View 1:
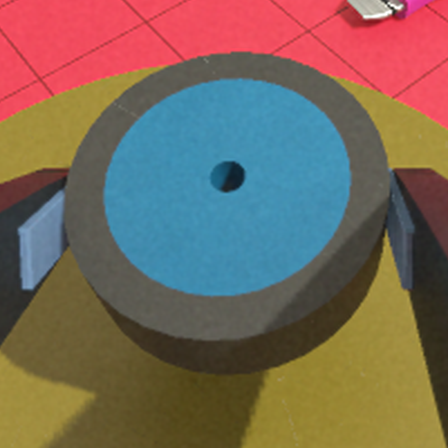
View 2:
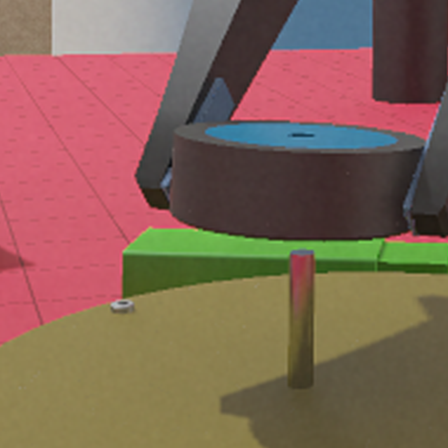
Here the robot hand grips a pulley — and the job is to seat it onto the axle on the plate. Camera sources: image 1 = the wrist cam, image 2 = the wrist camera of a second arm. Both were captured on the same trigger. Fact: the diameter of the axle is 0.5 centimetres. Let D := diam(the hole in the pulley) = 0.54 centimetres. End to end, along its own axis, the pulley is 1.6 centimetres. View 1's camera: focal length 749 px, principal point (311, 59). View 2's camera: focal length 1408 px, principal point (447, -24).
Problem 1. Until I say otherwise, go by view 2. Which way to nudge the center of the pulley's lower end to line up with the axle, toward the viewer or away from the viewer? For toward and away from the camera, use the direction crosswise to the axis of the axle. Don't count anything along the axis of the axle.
Away
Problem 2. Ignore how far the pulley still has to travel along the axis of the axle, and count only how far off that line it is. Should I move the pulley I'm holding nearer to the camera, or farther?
I should move it farther.
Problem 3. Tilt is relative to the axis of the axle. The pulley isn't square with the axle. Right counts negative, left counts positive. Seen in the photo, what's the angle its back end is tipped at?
-3°
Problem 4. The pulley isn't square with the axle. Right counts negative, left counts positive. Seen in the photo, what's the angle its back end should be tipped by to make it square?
3°
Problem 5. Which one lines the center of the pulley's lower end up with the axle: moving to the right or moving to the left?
Right
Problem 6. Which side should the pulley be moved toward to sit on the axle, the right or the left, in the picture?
right
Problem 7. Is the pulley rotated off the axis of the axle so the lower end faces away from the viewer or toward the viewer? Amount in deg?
2 degrees toward
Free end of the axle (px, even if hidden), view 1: (241, 262)
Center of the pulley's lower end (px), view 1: (238, 224)
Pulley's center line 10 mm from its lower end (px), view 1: (232, 195)
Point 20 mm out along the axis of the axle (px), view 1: (232, 200)
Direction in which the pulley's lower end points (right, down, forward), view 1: [0.02, 0.63, 0.78]
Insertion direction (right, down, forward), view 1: [0.00, 0.67, 0.74]
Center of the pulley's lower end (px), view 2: (297, 217)
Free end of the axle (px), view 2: (302, 252)
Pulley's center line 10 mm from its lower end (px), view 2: (300, 165)
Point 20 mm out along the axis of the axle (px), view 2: (303, 150)
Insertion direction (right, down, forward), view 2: [-0.02, 1.00, 0.05]
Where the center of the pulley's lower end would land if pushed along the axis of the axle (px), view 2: (296, 255)
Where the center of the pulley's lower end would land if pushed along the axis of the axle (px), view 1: (241, 246)
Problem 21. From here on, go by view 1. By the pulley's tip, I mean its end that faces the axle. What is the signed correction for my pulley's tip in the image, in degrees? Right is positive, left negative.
-2°
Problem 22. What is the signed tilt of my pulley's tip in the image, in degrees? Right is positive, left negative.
2°
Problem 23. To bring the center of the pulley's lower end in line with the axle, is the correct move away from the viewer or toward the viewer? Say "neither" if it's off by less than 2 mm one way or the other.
Toward
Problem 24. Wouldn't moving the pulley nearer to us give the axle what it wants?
Yes
